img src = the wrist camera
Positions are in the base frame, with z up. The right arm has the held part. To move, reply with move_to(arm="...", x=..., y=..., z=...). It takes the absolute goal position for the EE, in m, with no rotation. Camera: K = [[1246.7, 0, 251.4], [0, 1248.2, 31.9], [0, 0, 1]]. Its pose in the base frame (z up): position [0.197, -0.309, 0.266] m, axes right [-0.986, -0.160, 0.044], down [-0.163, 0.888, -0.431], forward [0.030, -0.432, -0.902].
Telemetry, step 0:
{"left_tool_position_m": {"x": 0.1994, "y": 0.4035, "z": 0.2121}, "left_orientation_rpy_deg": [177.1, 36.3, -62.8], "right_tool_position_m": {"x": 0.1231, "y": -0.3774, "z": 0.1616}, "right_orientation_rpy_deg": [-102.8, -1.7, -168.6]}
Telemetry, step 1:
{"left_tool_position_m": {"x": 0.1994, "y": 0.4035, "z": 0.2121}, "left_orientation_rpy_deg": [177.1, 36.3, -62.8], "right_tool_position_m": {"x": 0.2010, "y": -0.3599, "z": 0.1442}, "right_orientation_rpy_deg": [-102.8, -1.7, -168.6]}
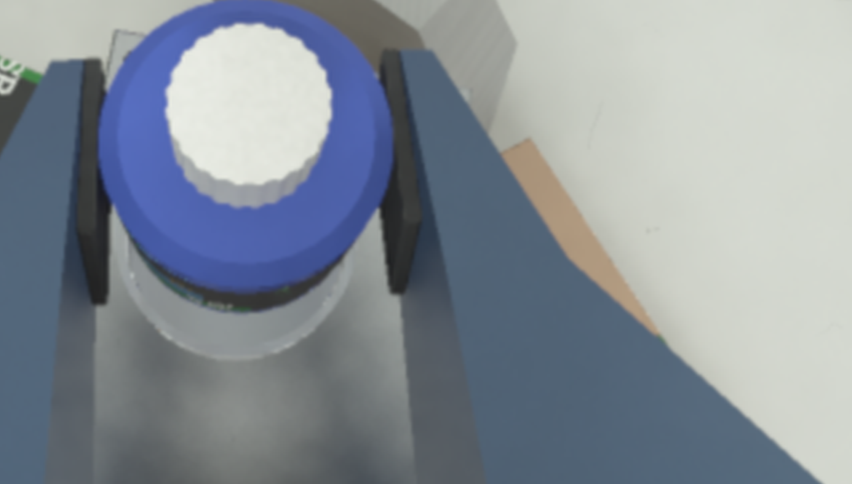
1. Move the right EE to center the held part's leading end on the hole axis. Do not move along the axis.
move_to(arm="right", x=0.2012, y=-0.3588, z=0.1440)
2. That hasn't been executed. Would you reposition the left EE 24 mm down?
move_to(arm="left", x=0.1994, y=0.4035, z=0.1881)
